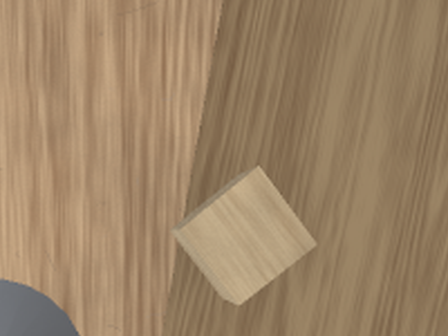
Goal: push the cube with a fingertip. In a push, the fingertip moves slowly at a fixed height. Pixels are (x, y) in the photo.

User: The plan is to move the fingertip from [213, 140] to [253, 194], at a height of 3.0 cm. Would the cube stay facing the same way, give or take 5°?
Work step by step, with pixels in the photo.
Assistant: In the photo, it goes mostly down.
The center of mass is at [239, 236]. Projected to the push's height, it's at [245, 236].
The push's line passes right of the center of mass.
Pushing down, right of the center of mass, turns it clockwise.
Answer: No
